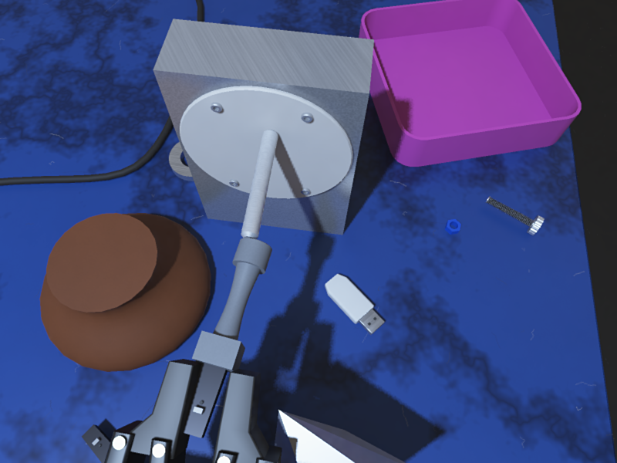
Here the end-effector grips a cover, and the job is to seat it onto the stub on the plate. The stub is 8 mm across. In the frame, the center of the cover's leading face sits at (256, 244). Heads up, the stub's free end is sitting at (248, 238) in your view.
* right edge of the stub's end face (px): (254, 239)
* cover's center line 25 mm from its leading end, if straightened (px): (246, 296)
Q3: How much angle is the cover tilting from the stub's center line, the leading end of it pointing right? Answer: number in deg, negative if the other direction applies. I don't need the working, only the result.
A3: 7
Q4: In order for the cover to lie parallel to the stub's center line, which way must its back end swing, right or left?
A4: right
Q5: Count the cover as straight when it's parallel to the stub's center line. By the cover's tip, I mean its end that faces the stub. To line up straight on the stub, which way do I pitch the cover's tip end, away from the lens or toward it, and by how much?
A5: Away from the lens, 5°
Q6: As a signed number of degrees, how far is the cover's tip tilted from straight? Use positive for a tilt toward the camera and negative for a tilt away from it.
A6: +5°
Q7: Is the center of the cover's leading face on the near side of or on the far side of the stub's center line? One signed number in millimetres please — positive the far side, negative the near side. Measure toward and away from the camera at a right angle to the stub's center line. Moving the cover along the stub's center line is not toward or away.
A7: 0.6
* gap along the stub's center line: 2.1 mm
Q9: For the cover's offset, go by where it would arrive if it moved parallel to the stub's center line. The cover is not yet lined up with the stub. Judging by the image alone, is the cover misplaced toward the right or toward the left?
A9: Toward the right
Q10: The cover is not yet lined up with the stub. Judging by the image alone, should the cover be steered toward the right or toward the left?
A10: Toward the left
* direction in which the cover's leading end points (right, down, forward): [0.26, -0.89, 0.38]
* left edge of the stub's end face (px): (243, 237)
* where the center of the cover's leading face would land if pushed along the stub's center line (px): (257, 240)
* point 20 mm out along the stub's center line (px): (240, 279)
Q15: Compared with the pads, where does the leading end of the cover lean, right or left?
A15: right
